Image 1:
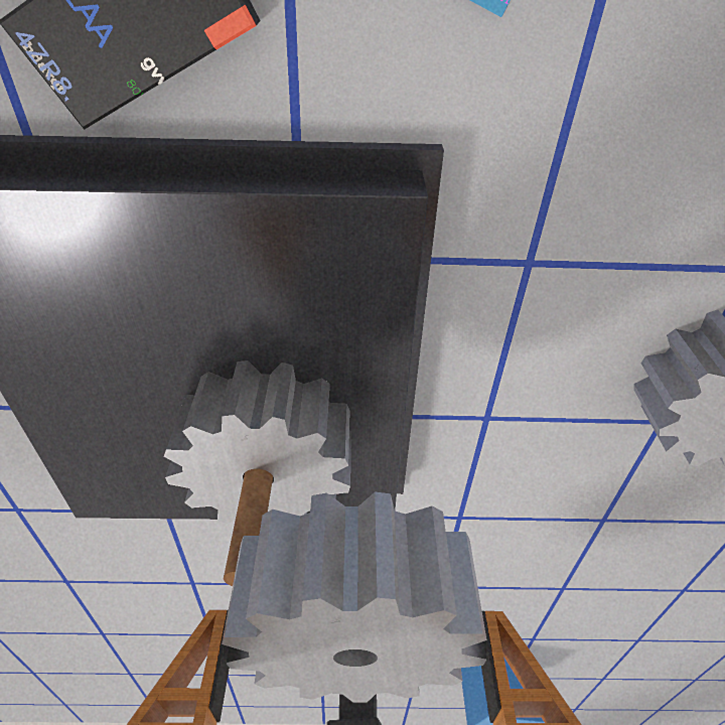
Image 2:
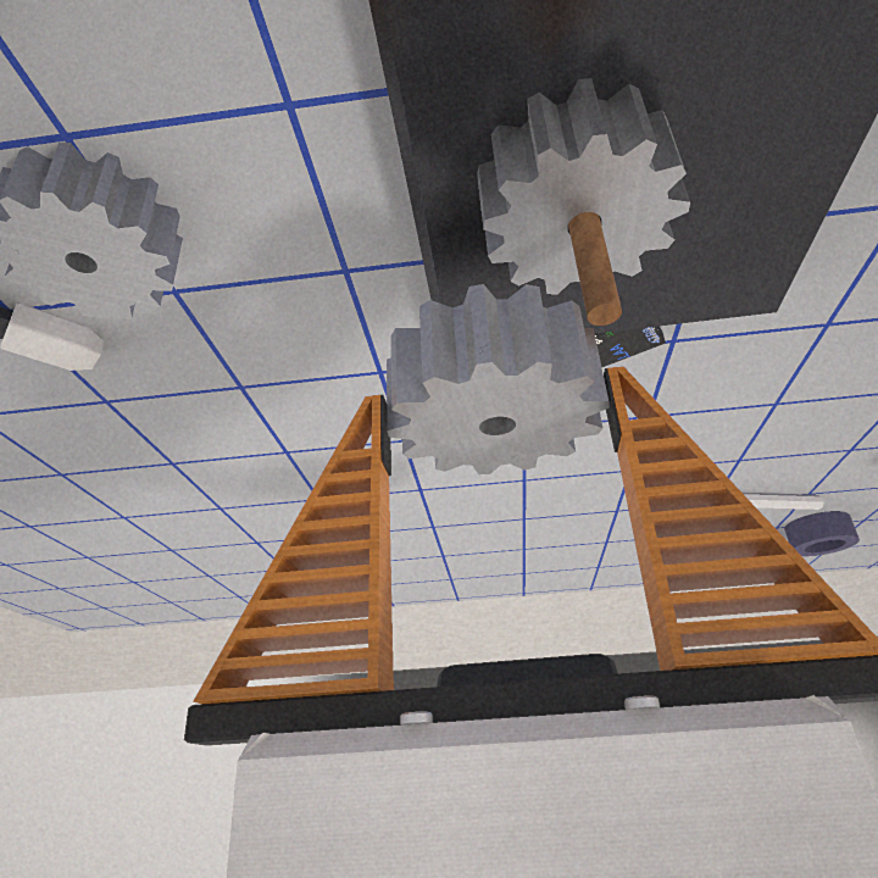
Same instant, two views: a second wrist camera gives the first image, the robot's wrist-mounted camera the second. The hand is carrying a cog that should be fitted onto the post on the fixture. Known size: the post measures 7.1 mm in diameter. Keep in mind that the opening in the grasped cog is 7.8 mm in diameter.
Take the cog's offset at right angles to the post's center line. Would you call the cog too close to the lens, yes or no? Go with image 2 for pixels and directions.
No

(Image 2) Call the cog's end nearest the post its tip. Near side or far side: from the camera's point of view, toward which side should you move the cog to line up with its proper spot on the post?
Near side

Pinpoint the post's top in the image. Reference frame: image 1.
x=240, y=579

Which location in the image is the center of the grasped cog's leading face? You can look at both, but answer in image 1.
x=356, y=559

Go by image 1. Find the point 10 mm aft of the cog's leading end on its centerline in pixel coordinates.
x=355, y=609

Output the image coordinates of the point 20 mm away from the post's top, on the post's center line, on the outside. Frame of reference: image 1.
x=221, y=685

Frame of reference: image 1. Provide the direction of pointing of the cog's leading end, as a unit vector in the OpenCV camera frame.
[0.00, -0.65, 0.76]

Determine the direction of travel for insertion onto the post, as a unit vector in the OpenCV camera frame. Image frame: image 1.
[0.00, -0.65, 0.76]

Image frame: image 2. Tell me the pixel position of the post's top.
x=604, y=314

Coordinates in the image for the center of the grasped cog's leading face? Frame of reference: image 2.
x=489, y=355

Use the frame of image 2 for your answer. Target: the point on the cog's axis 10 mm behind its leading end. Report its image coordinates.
x=493, y=392

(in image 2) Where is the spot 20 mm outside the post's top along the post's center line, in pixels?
x=622, y=395

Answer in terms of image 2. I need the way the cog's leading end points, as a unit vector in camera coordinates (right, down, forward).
[-0.05, -0.87, 0.49]

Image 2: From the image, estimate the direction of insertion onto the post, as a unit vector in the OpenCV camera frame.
[-0.05, -0.87, 0.49]

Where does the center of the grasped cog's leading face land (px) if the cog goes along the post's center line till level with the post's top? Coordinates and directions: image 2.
x=489, y=354

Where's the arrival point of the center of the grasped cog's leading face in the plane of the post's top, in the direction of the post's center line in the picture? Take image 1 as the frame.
x=356, y=558

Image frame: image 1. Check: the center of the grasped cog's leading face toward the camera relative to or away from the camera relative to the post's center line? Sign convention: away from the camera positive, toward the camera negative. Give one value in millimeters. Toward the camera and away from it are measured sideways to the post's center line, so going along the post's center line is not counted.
-12
